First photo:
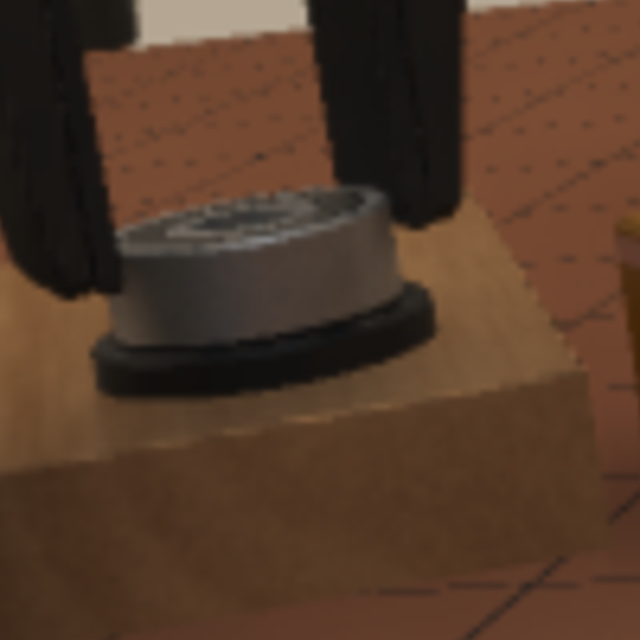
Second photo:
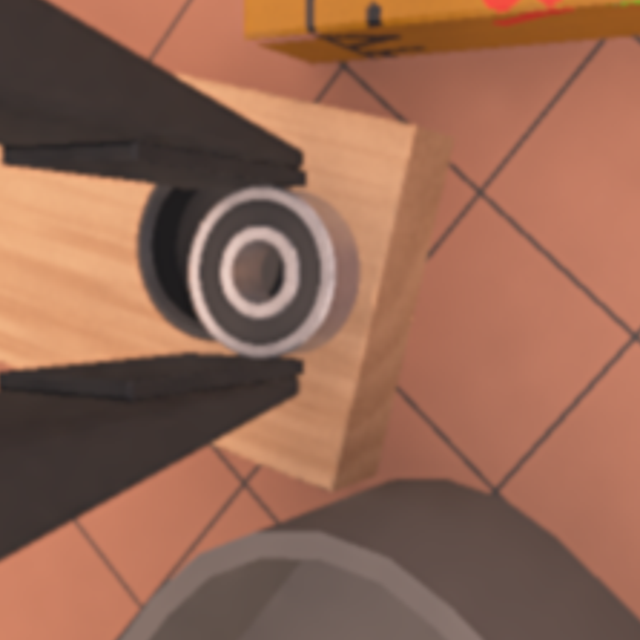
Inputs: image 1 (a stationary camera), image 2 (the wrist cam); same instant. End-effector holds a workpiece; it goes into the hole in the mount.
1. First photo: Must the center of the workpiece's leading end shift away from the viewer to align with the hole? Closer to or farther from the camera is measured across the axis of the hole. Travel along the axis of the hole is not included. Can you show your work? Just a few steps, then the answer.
The first photo: leading end at (258, 310), hole at (260, 316)
The second photo: leading end at (287, 272), hole at (210, 244)
Let g be the gap along the axis, d the offset away from the first photo's camera, and s the offset to the right in the first photo
s ≈ 0.0 mm
In the first photo it looks 0.4 mm out along the axis: 0.98 g + 0.18 d = 0.4
In the second photo it looks -8.4 mm out along the axis: 0.58 g + 0.8 d - 0.17 s = -8.4
Solving: g = 2.7 mm, d = -12.5 mm
Answer: Yes
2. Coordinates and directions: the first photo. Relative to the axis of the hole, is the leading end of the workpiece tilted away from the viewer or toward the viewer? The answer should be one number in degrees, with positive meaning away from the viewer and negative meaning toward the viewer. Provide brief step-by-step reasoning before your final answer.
If it were straight, the workpiece would be seen about 80° from end-on
It's seen about 80° from end-on
Its tail end leans 80 - 80 = 0°
Answer: 0
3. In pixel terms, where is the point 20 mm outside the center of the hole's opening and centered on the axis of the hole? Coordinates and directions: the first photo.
(208, 15)
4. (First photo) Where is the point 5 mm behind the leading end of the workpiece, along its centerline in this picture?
(245, 231)
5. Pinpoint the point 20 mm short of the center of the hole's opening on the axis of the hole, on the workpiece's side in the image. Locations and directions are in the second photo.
(93, 239)
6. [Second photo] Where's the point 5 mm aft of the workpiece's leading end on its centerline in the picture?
(262, 272)
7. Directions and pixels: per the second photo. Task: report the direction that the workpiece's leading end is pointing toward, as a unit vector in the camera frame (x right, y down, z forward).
[0.43, 0.01, 0.90]
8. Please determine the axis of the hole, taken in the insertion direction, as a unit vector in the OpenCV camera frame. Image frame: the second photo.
[0.42, 0.01, 0.91]
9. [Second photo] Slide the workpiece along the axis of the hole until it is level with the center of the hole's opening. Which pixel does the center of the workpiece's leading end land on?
(300, 272)
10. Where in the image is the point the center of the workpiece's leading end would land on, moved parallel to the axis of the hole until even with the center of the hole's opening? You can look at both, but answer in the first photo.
(266, 353)
